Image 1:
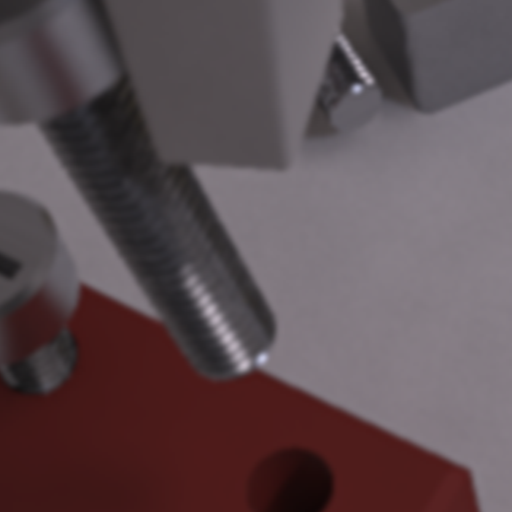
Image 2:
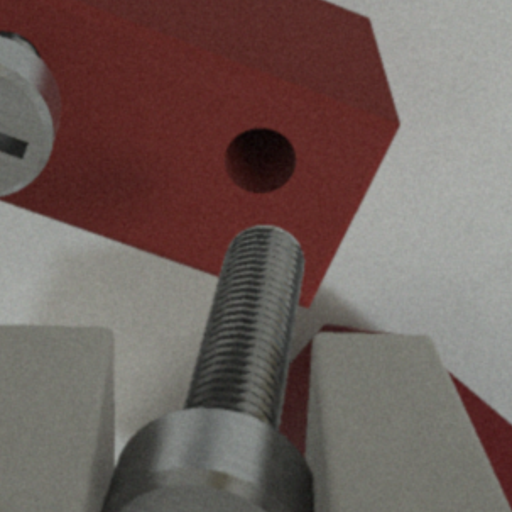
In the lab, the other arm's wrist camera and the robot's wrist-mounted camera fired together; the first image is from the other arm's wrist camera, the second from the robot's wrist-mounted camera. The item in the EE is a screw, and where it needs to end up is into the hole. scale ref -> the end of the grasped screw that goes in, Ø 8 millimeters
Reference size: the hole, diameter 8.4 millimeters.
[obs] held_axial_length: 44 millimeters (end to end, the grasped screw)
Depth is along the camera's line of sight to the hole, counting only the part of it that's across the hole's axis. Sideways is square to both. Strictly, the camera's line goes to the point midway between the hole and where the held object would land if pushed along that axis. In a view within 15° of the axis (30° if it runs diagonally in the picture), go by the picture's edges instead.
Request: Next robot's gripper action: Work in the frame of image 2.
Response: Swing the screw's tail end 7° to the right, pivoting on its tip. Shift the screw 0.7 mm away from the viewer. Then slide it straight in.
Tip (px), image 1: [232, 340]
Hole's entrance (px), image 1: [289, 487]
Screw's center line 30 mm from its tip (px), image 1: [85, 94]
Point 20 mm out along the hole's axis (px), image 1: [241, 375]
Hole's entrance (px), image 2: [260, 161]
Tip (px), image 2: [265, 258]
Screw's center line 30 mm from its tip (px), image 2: [225, 443]
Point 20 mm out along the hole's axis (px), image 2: [263, 243]
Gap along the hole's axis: 24.3 mm
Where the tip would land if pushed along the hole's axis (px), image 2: [260, 155]
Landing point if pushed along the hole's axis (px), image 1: [292, 480]
